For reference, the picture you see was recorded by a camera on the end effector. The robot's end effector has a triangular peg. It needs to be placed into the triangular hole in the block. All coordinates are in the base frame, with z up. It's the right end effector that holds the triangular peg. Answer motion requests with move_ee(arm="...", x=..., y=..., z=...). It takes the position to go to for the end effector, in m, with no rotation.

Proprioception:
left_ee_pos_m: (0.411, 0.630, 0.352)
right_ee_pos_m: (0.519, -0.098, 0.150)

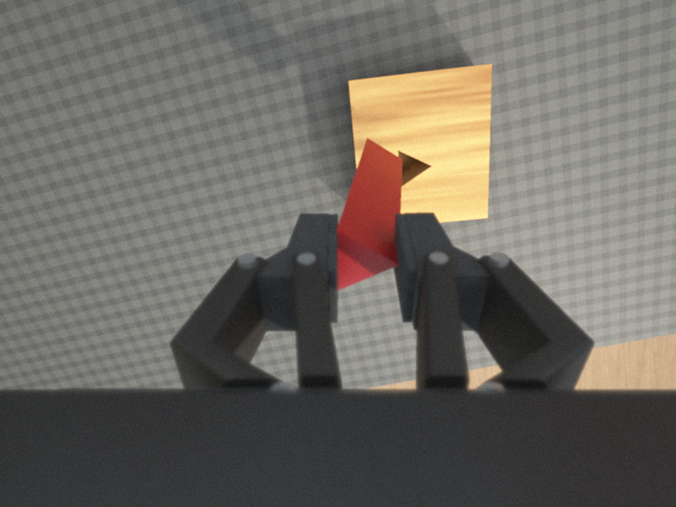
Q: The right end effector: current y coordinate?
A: -0.098
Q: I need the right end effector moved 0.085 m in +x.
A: move_ee(arm="right", x=0.604, y=-0.098, z=0.150)
